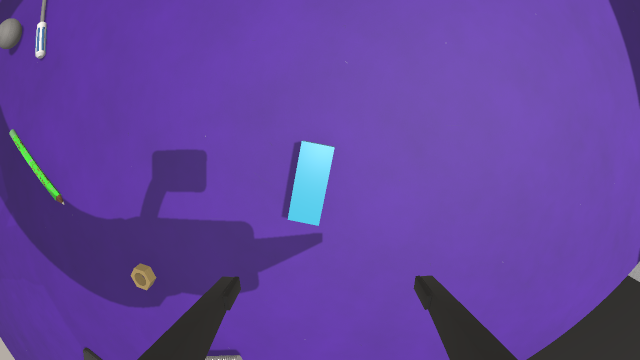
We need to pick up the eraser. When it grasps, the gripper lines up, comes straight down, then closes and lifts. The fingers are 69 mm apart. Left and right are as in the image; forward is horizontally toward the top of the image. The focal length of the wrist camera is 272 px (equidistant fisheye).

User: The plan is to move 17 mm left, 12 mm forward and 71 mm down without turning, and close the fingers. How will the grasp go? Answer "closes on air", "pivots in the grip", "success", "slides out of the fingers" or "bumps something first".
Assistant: closes on air

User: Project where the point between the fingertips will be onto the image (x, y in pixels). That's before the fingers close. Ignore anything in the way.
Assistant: (299, 206)

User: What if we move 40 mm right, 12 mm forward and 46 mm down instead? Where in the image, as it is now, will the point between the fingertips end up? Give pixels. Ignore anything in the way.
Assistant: (401, 219)

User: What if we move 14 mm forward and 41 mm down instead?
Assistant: (327, 219)
